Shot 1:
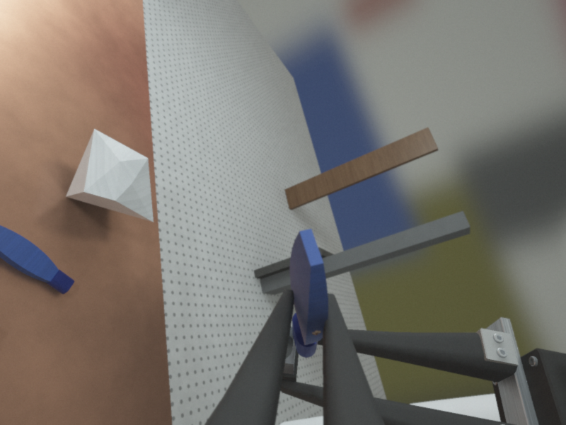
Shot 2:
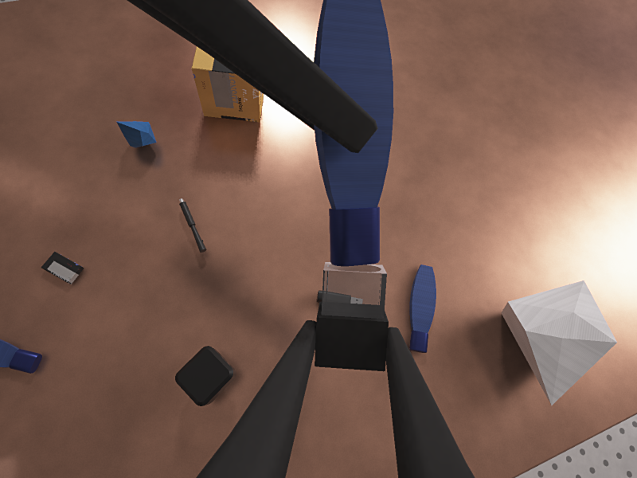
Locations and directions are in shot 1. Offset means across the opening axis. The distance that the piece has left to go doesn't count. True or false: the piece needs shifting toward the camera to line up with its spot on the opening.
False
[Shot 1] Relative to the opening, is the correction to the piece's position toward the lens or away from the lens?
Away from the lens
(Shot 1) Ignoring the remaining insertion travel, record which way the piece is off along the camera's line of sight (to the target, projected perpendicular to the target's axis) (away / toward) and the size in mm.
Toward, 1.4 mm
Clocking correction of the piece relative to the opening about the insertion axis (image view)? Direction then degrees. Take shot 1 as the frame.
CW 20.3 deg
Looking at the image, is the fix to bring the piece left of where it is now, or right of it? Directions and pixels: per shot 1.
The fix is to bring it left.
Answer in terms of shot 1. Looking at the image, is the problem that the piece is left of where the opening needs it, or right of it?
It's right of it.
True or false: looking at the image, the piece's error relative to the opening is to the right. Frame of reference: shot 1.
True
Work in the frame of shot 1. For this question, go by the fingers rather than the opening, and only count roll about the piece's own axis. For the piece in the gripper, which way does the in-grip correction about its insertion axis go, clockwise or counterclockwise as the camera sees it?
clockwise
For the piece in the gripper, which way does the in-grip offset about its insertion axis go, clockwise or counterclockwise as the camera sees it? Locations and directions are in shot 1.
counterclockwise
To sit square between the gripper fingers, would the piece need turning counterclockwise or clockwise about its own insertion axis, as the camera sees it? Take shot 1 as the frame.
Clockwise
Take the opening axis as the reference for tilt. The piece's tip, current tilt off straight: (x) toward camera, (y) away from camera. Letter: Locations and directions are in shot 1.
y
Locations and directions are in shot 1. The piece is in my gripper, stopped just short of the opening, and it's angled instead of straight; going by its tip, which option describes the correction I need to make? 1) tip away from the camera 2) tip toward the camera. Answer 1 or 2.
2
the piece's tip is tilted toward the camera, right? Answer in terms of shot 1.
no
